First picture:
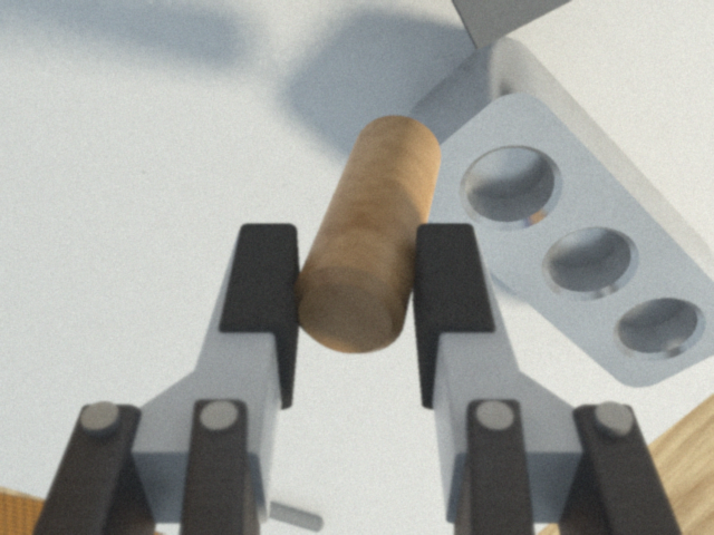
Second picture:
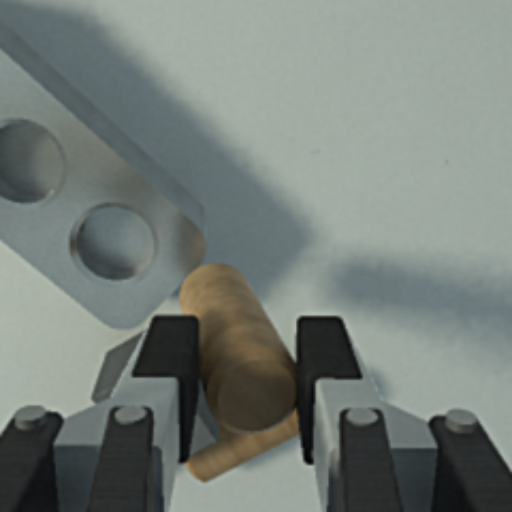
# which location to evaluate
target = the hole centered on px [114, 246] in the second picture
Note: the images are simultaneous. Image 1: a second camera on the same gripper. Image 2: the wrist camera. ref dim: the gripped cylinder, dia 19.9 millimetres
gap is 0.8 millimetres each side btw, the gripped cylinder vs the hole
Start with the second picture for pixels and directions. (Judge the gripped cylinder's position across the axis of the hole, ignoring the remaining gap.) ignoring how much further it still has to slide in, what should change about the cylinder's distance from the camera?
make it closer

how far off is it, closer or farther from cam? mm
farther, 6.5 mm

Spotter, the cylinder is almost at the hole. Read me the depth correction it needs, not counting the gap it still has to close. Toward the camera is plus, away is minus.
+6.5 mm

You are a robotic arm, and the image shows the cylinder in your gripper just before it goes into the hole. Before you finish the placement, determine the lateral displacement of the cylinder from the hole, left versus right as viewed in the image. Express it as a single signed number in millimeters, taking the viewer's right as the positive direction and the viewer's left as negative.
+29.8 mm

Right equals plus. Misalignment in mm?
29.8 mm

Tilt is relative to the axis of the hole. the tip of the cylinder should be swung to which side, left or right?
right

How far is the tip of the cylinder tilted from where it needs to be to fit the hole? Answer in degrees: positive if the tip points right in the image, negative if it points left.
-8°
